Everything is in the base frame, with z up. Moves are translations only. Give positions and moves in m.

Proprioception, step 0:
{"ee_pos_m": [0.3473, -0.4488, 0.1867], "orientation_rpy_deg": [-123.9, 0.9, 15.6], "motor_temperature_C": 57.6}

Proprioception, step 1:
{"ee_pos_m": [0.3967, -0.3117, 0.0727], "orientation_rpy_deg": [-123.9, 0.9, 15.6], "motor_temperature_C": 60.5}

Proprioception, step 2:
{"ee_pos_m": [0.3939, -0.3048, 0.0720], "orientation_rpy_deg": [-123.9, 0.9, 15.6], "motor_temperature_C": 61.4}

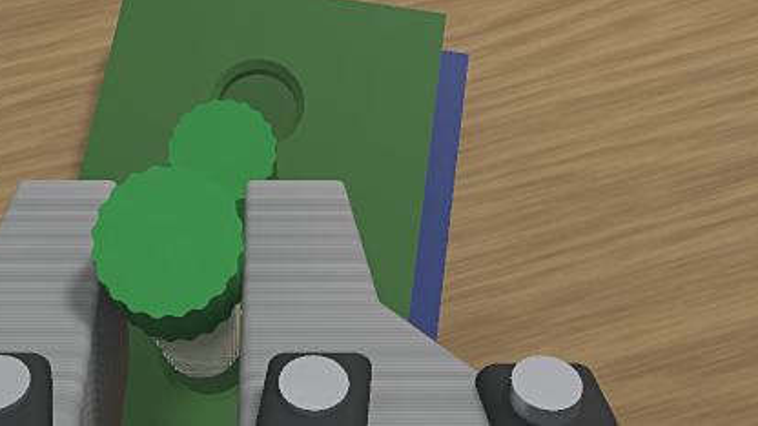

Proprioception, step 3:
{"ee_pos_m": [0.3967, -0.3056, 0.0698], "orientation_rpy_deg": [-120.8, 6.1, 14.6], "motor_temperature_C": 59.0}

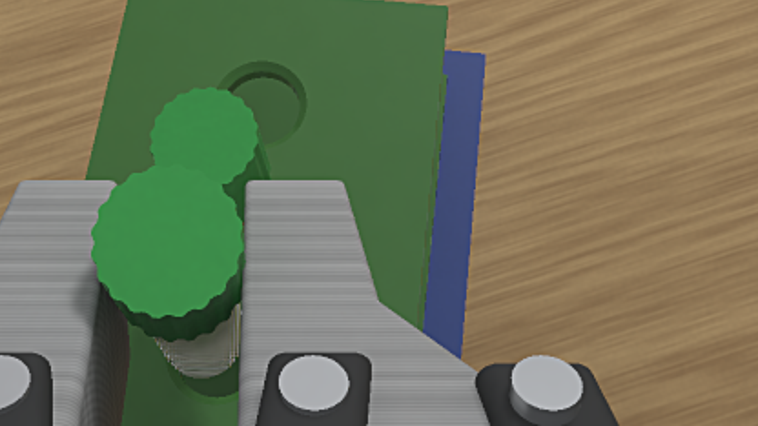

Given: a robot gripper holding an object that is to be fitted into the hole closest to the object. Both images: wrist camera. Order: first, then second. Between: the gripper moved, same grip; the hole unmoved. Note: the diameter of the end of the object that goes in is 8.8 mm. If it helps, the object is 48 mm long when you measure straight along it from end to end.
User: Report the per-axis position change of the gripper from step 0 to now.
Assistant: [0.0494, 0.1432, -0.1169]
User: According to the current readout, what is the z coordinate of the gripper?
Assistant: 0.0698
